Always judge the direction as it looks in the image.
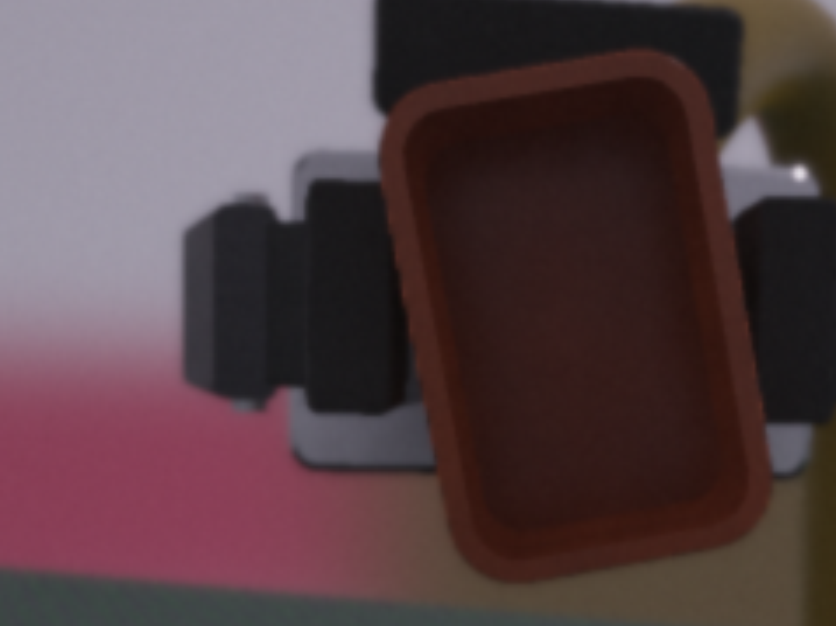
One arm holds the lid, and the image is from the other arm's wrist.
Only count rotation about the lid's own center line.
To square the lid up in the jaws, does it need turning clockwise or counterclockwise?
Clockwise
